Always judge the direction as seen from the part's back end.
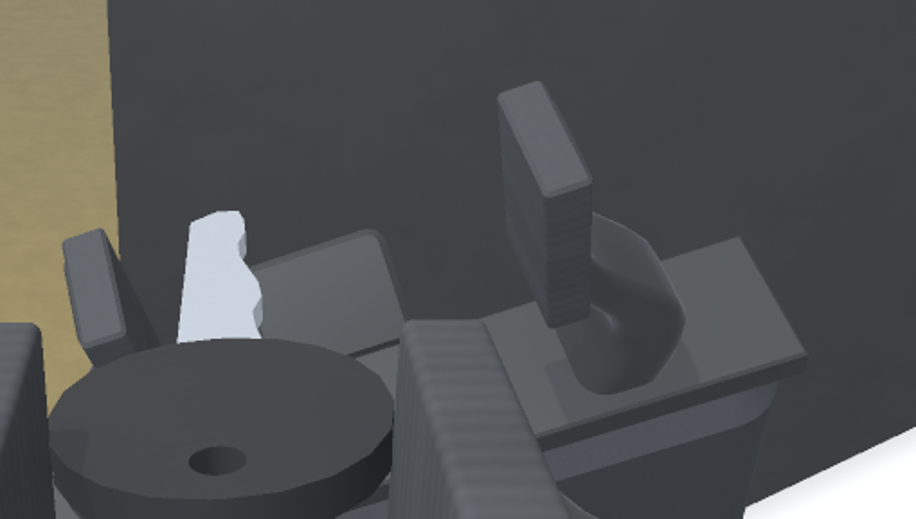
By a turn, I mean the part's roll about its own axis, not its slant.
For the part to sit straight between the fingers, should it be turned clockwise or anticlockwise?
Clockwise
